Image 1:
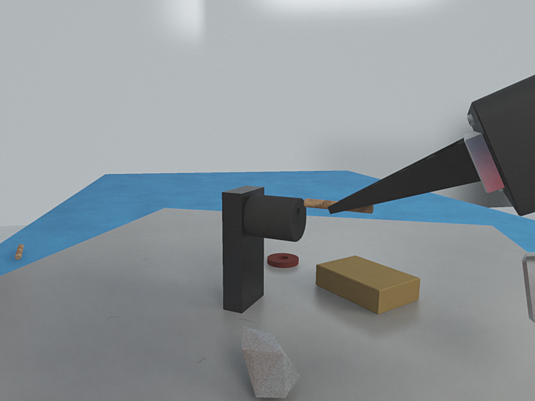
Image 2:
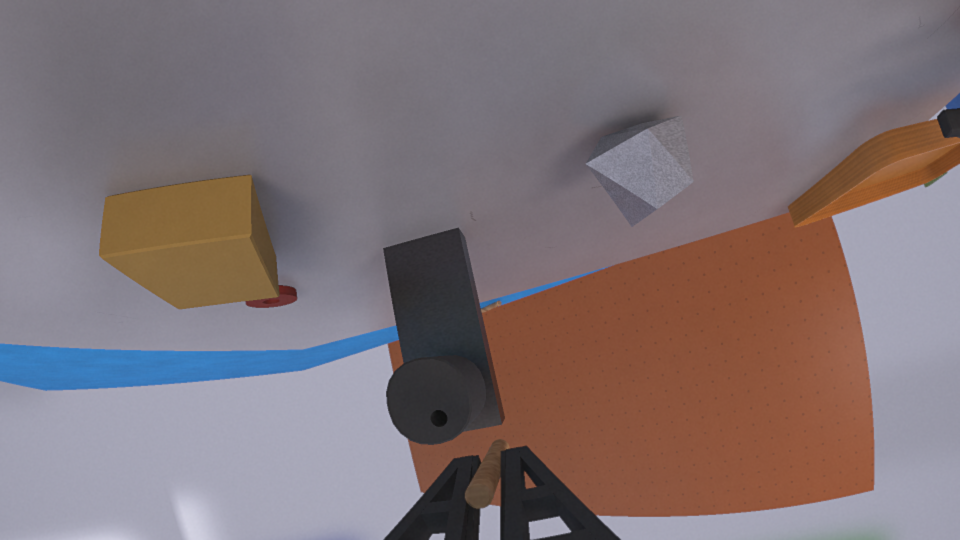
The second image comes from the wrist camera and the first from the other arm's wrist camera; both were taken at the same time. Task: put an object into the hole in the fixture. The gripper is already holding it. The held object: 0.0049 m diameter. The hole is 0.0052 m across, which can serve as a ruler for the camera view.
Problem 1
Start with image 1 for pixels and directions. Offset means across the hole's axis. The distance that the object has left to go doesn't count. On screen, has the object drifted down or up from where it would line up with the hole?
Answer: Up
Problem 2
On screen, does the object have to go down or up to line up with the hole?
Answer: Down
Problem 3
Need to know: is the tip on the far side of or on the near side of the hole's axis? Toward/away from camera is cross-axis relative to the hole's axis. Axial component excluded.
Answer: near side
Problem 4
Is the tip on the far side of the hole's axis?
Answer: no
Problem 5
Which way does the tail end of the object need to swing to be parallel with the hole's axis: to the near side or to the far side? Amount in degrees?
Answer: 0 deg
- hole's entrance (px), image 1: (298, 211)
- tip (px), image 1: (305, 202)
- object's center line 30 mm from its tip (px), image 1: (359, 207)
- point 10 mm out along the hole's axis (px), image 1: (314, 213)
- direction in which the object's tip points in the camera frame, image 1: [-0.91, -0.09, 0.41]
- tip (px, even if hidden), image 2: (500, 447)
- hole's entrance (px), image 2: (438, 418)
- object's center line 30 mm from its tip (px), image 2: (484, 484)
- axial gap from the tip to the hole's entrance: 10.4 mm
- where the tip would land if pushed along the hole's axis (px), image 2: (503, 438)
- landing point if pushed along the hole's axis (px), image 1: (287, 201)
